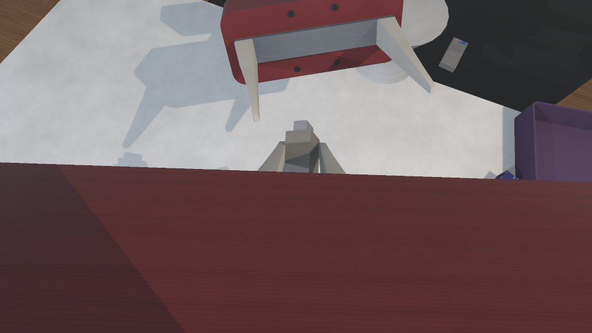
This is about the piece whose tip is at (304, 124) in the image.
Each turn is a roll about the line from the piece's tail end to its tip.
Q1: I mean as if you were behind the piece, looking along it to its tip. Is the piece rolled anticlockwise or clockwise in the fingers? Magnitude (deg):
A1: anticlockwise, 18.0°

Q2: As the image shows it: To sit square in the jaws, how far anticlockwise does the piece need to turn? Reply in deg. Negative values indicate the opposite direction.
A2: -18.0
